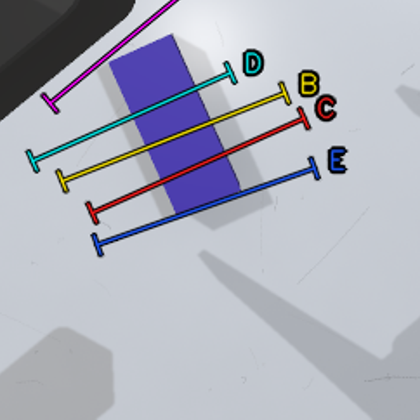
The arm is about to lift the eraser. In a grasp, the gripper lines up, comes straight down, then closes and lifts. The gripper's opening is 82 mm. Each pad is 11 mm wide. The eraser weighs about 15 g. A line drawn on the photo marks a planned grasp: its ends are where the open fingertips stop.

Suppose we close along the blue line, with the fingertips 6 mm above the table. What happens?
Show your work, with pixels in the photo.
Open fingertips: (97, 244) and (314, 168)
Way in: clear.
The fingers overlap it by 7 mm from their tips.
Width at the pads: 23 mm
Once gripped, the pads press on it head-on.
Weight: about 15 g
Center of mass: (175, 123), 29 mm horizontally from the middle of where it's gripped
The pads can hold that.
Answer: It's held firmly, and lifts cleanly.
